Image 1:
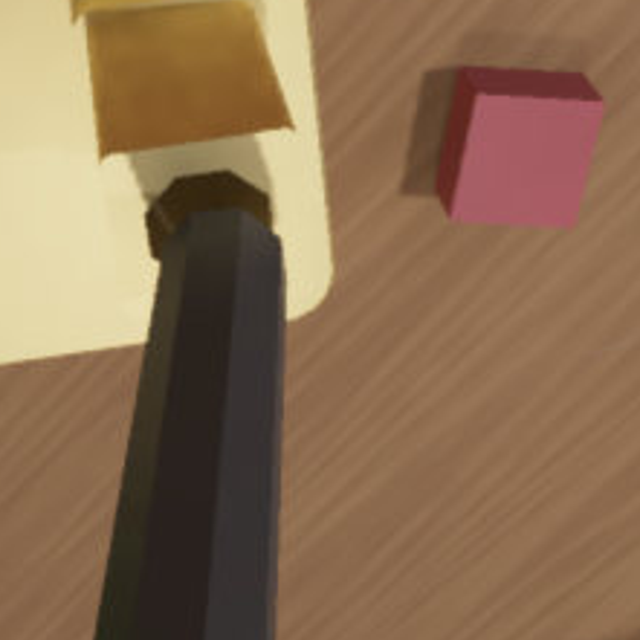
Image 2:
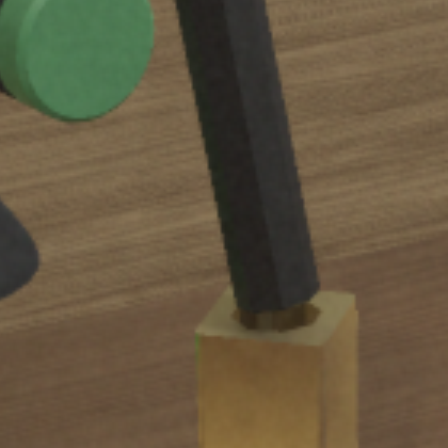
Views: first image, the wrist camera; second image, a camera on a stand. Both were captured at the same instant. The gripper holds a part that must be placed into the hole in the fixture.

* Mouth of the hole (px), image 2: [276, 313]
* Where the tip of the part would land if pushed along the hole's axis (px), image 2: [279, 319]
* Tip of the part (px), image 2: [278, 299]
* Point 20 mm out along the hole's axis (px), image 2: [274, 218]
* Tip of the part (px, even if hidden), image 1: [225, 259]
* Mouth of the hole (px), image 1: [209, 226]
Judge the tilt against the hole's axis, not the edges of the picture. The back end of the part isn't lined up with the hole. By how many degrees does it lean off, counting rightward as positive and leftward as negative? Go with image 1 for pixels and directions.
-11°
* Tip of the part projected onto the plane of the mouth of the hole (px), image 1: [221, 240]
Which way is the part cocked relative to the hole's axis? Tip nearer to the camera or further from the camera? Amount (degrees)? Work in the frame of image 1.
Further, 4 deg
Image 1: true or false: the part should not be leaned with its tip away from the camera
true
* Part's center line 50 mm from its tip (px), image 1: [195, 552]
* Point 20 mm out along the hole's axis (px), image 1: [230, 325]
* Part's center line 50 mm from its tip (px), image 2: [229, 50]
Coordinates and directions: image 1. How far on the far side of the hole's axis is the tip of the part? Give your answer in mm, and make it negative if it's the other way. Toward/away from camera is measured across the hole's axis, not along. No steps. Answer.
2.5
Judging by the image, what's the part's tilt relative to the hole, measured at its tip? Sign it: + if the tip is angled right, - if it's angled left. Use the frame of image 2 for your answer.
9°
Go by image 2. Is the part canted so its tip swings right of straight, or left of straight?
Right
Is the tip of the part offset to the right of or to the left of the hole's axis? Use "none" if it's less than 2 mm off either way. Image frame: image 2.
none
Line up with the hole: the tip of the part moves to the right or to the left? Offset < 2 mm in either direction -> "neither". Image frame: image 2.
neither
